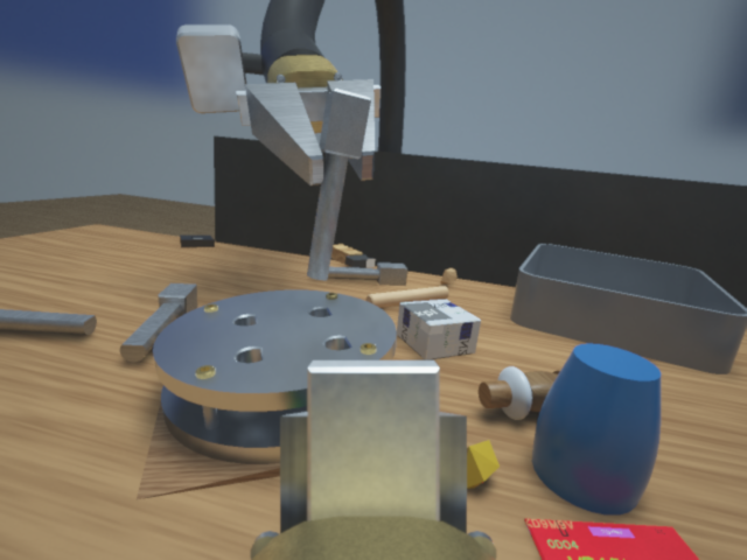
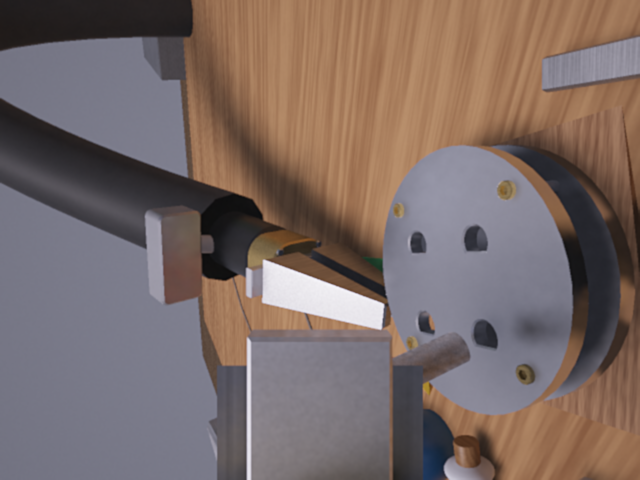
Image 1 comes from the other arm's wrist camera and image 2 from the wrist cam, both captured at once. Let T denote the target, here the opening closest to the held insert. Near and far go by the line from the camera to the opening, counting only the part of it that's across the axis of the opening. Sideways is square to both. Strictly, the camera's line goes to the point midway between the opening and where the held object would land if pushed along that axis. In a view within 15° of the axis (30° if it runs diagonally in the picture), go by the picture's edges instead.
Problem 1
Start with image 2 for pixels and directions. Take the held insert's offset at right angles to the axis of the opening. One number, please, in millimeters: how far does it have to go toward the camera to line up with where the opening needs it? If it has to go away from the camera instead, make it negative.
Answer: -5.1 mm
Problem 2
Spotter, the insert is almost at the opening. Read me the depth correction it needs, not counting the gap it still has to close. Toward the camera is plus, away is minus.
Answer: -5.1 mm
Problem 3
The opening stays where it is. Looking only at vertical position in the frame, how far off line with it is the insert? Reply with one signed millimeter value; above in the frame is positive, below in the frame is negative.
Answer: -1.7 mm
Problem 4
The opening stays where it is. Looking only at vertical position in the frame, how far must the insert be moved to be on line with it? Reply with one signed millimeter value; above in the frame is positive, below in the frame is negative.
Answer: +1.7 mm
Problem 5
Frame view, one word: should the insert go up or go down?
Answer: up
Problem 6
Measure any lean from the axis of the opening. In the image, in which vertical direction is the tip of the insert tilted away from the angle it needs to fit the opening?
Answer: Up
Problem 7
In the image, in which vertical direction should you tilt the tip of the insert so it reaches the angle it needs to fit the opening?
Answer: Down
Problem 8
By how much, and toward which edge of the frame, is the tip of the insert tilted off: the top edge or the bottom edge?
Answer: 10° toward the top edge
